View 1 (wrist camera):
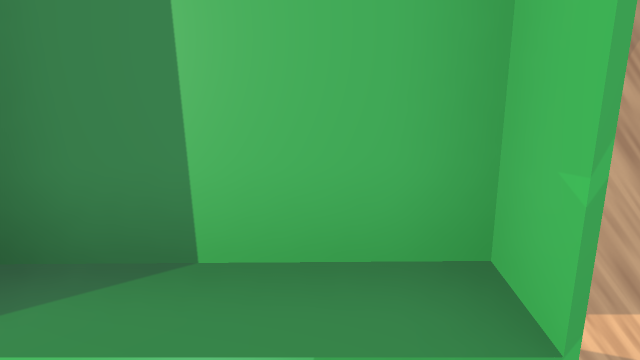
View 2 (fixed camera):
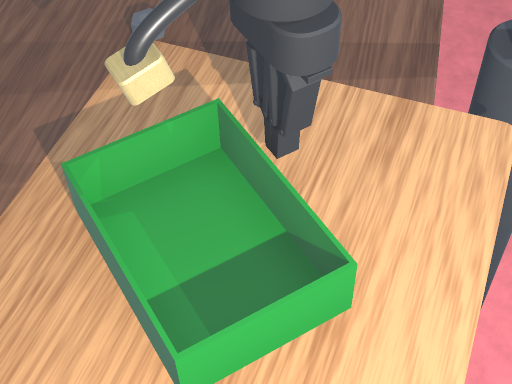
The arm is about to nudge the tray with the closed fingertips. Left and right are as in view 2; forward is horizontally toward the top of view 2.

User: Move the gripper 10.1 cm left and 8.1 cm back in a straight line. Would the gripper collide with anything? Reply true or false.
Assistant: true
